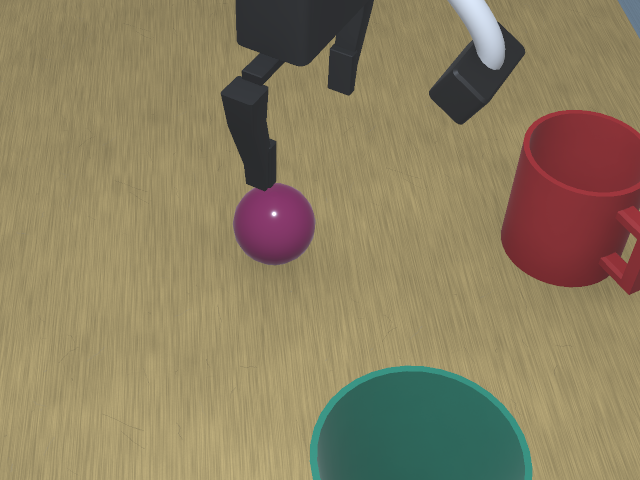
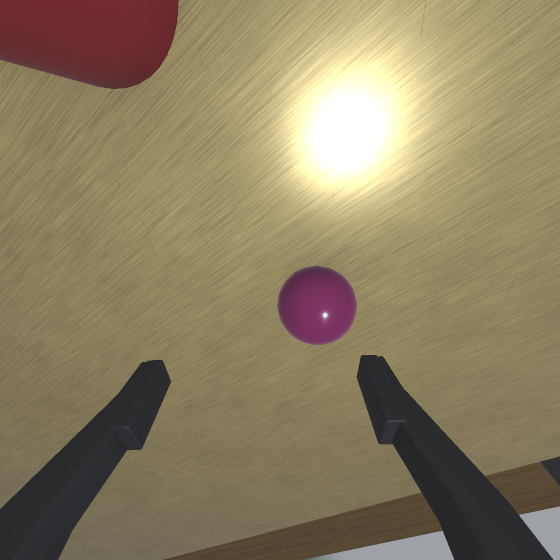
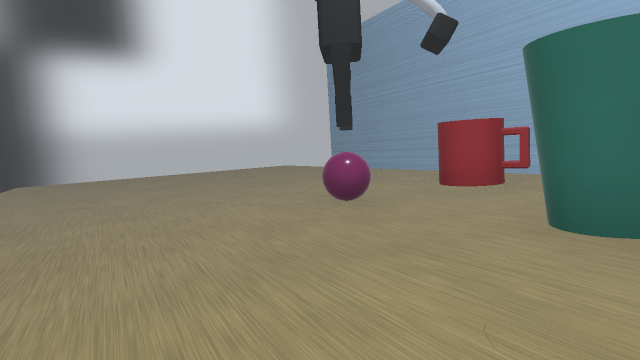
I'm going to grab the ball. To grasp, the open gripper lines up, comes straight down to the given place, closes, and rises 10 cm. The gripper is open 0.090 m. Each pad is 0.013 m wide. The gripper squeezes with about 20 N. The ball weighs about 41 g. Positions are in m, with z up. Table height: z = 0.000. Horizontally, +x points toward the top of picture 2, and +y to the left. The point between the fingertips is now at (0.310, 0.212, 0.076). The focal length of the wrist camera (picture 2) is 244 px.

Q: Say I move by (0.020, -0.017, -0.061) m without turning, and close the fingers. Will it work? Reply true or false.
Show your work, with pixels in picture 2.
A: Open fingertips: (223, 271) and (362, 268)
Their height above the table: 0.015 m
Way in: clear.
The fingers overlap it by 0.031 m from their tips.
They only catch its edge, so the first finger pushes it aside.
Answer: false

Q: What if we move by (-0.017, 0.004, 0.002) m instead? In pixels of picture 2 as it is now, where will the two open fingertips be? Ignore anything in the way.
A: (165, 396) and (345, 392)
